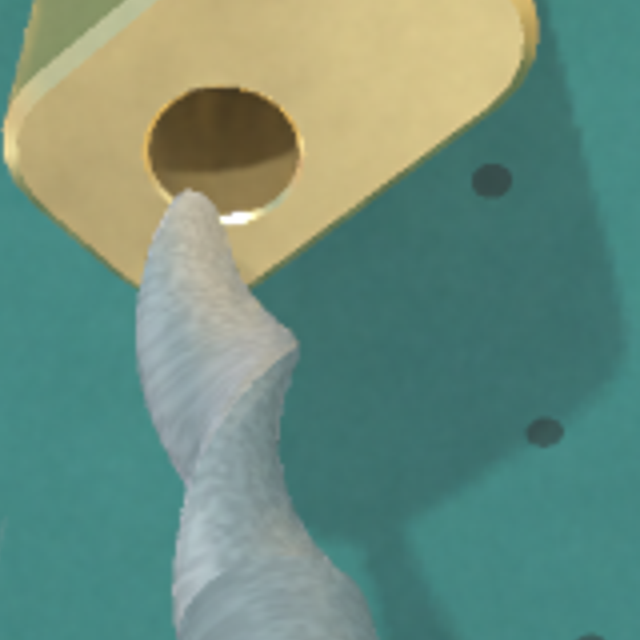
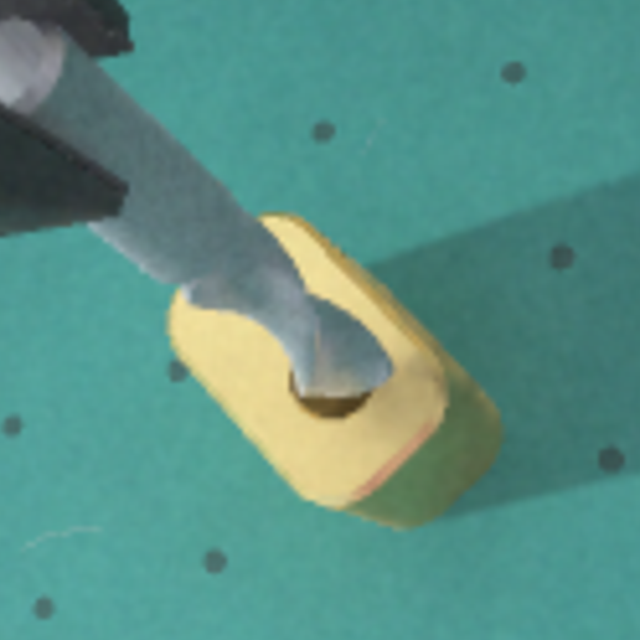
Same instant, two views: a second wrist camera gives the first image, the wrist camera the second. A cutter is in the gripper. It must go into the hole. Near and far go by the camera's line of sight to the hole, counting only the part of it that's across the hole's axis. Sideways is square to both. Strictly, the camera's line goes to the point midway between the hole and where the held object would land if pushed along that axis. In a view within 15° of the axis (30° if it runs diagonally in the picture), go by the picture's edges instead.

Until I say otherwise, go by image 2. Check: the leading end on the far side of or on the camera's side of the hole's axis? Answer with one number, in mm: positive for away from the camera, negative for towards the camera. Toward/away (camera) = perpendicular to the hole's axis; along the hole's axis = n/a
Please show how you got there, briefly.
Image 2: leading end at (352,376), hole at (333,374)
Image 1: leading end at (198,254), hole at (223,155)
Let g be the gap along the axis, d the offset away from image 2's camera, and s the offset downward in image 2
s ≈ -1.2 mm
In image 2 it looks -2.4 mm out along the axis: 0.38 g + 0.93 d + 0.01 s = -2.4
In image 1 it looks 8.6 mm out along the axis: 0.53 g - 0.75 d - 0.39 s = 8.6
Solving: g = 7.4 mm, d = -5.6 mm
Answer: -5.6

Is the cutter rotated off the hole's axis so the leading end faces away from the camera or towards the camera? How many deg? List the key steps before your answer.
If it were straight, the cutter would be seen about 22° from end-on
It's seen about 30° from end-on
Its tail end leans 30 - 22 = 8° away from the camera, so its leading end points towards the camera
Answer: towards, 8°

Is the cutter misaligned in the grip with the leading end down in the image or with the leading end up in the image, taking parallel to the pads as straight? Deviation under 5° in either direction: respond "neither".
down

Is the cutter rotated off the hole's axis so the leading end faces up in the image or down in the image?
down

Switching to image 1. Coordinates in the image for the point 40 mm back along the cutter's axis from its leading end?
(257,549)

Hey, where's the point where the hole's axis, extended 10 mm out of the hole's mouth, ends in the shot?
(218,219)

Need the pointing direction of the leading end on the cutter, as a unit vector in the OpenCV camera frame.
[-0.15, -0.51, 0.85]

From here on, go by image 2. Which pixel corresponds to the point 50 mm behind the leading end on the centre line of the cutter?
(183,227)

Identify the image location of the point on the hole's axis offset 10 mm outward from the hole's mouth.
(309,361)

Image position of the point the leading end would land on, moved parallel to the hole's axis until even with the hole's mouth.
(368,386)

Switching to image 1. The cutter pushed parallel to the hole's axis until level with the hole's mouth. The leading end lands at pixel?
(202,207)

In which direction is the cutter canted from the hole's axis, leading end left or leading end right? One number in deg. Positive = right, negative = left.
-8
